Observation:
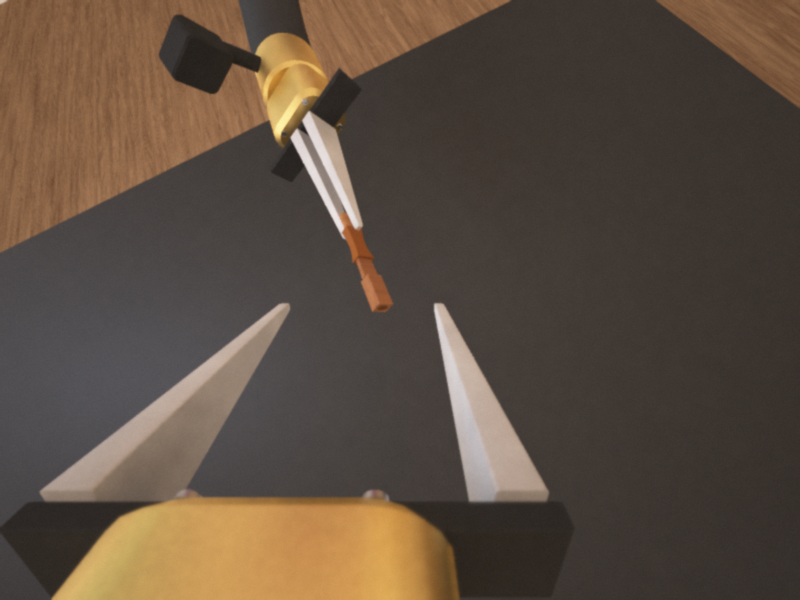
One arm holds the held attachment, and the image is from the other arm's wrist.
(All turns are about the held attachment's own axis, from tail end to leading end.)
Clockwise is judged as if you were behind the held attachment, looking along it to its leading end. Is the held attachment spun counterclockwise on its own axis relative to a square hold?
no
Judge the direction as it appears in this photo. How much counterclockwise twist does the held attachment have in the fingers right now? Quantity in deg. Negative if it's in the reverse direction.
11
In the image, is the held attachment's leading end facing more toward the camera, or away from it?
toward
